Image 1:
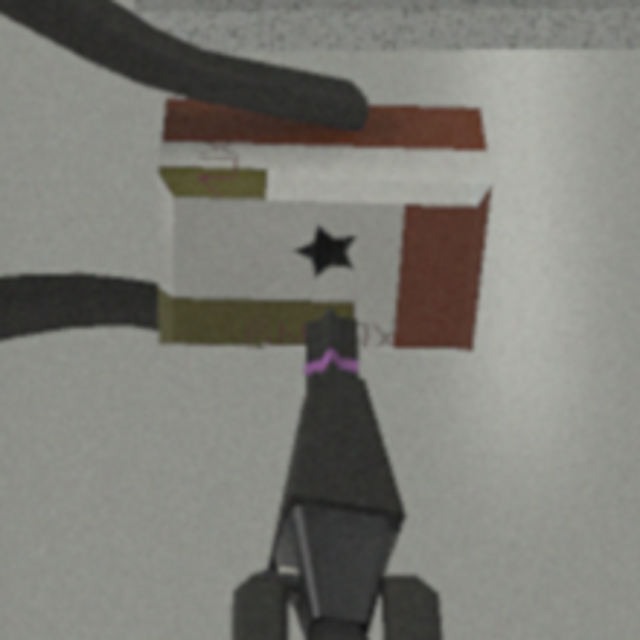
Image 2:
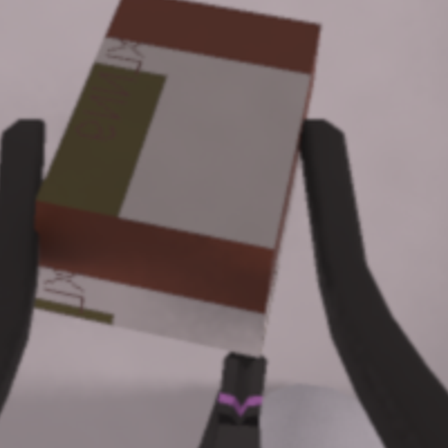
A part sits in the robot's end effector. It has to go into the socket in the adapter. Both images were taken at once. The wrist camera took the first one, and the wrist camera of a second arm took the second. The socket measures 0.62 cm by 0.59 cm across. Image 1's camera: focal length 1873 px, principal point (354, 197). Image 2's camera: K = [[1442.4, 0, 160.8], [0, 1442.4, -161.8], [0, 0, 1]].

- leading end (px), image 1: (332, 326)
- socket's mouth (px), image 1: (327, 251)
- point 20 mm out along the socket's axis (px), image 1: (330, 379)
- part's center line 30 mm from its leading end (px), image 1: (336, 565)
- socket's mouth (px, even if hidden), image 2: (211, 222)
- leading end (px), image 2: (245, 352)
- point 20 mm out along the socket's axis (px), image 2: (199, 351)
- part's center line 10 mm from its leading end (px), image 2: (238, 411)
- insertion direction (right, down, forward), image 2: [0.05, -0.86, -0.51]
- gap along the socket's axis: 18.5 mm
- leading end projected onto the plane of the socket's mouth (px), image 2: (259, 233)
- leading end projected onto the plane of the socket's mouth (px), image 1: (328, 210)
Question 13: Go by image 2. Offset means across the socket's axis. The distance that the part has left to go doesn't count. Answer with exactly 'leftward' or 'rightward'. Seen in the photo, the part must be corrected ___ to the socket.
leftward
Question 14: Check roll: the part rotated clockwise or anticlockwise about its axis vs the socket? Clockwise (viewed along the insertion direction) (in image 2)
clockwise
